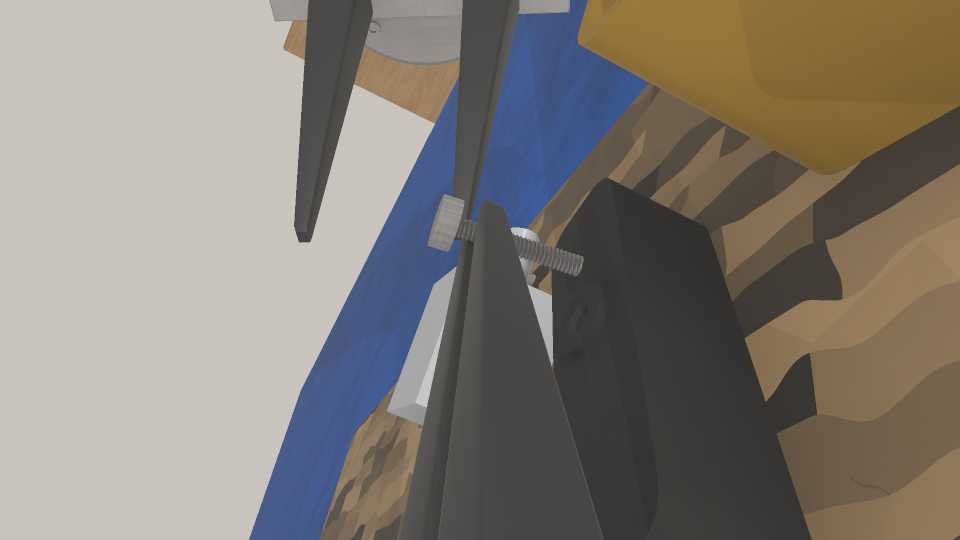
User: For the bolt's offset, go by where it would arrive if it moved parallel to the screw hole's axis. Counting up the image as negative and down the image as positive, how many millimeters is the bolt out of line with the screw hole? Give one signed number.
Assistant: -8.6 mm
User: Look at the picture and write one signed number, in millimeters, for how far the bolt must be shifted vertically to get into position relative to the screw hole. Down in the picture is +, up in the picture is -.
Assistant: +8.6 mm
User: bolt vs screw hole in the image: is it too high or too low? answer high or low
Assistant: high
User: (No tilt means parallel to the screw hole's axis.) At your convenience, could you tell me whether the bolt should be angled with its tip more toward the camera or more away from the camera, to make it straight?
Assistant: Away
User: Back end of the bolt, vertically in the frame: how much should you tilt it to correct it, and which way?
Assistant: 7°, up
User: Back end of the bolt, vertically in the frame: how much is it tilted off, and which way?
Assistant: 7°, down
